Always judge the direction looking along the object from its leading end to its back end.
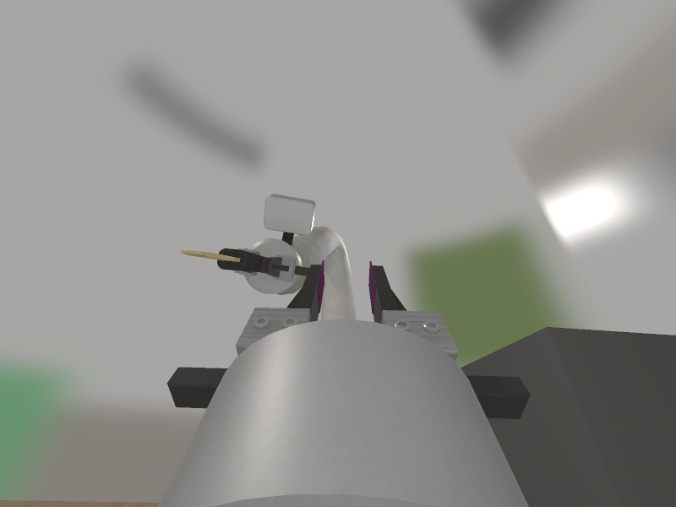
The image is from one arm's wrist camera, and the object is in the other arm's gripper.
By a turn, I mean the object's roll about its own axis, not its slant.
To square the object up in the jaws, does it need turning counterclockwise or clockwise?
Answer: clockwise
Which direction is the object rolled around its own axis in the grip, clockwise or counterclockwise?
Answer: counterclockwise
